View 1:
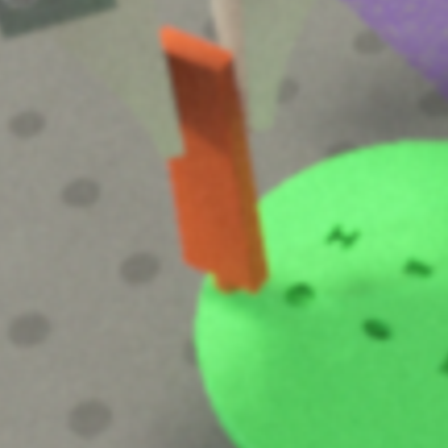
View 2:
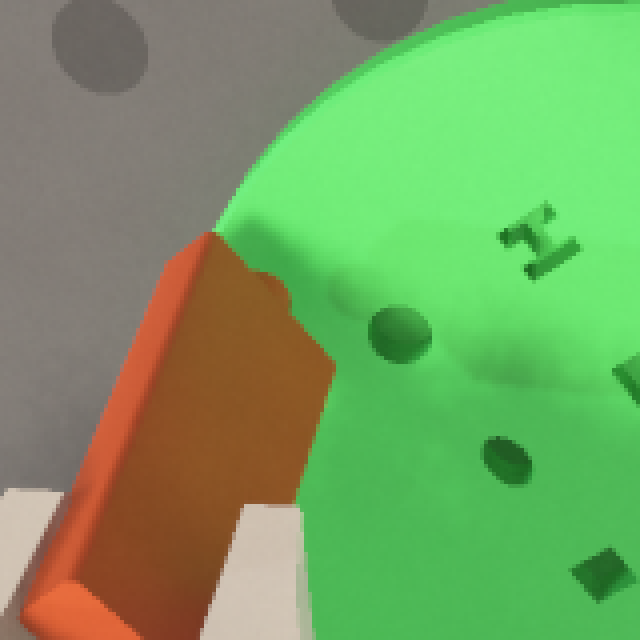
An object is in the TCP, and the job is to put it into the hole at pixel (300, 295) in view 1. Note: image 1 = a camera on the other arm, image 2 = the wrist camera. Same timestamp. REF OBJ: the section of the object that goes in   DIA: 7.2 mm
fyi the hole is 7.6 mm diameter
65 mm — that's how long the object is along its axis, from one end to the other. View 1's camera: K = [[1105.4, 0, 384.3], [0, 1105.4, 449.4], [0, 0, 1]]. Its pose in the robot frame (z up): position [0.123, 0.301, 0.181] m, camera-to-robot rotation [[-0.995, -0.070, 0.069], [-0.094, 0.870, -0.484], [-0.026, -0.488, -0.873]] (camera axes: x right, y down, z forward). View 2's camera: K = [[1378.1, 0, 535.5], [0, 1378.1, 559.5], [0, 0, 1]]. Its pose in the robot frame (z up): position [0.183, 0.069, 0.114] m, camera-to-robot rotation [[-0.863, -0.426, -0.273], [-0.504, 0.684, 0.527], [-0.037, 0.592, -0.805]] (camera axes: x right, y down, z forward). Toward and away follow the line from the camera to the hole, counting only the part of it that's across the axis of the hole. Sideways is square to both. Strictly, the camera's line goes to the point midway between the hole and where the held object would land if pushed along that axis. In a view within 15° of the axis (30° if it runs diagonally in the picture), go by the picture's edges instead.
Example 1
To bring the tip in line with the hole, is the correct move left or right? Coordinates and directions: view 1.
right

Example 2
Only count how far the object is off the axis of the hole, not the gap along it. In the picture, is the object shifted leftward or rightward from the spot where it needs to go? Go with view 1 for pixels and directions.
It's shifted leftward.

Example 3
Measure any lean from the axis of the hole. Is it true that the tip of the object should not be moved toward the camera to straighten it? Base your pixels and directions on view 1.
Yes

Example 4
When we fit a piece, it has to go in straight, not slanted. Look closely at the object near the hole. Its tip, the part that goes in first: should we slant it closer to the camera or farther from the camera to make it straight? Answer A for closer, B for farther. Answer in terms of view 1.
B
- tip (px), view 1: [229, 282]
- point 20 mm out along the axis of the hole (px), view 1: [291, 240]
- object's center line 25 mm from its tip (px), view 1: [217, 205]
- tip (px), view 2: [259, 299]
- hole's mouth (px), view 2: [400, 335]
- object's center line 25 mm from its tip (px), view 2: [221, 405]
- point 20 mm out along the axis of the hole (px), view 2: [377, 423]
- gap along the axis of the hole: 5.2 mm
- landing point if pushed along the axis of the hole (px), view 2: [268, 279]
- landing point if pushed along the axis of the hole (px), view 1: [232, 296]
